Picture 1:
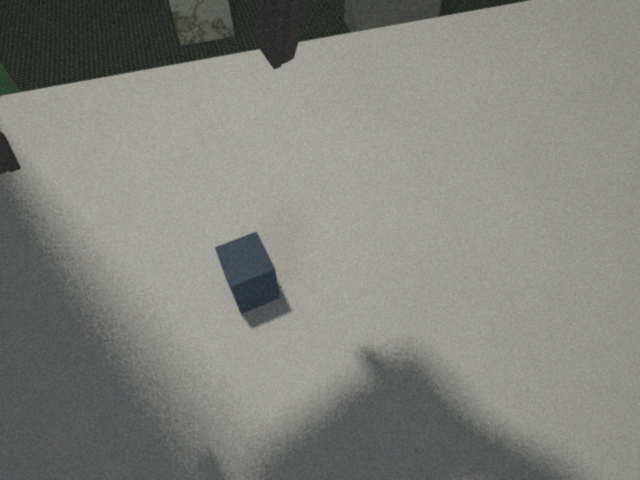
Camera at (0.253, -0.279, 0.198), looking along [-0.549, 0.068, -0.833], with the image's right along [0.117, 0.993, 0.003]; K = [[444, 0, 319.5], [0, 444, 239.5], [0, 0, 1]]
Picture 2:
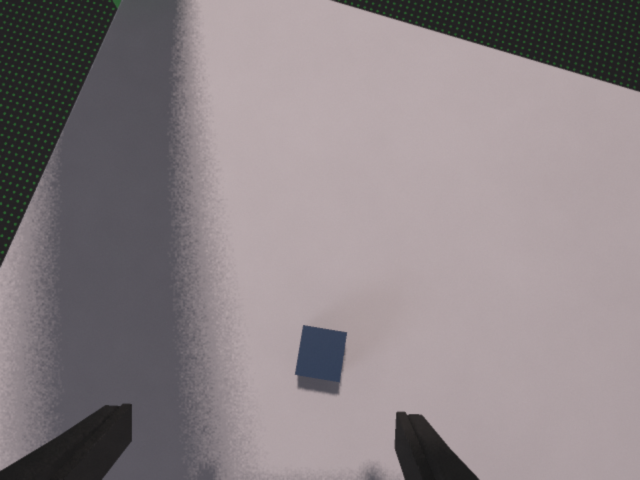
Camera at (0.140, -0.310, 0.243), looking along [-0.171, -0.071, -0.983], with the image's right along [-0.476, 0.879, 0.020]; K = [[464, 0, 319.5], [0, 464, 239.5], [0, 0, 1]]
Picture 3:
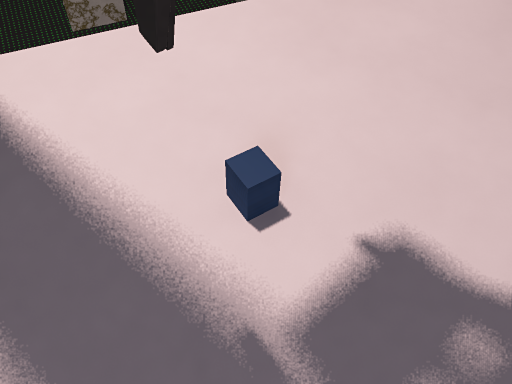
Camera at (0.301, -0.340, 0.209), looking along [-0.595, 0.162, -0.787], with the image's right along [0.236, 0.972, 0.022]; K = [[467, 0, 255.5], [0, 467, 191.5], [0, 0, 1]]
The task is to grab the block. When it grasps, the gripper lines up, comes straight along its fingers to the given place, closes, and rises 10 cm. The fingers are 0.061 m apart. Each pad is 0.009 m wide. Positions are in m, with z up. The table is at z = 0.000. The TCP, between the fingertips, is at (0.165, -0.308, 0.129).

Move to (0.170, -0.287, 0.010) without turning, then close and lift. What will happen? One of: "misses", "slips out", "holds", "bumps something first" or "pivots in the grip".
misses

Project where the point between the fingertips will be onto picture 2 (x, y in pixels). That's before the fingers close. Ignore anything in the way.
(323, 405)

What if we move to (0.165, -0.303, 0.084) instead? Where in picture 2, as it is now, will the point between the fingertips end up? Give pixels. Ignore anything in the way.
(291, 406)

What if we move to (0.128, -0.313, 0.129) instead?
(323, 277)

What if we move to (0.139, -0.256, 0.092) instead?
(463, 406)
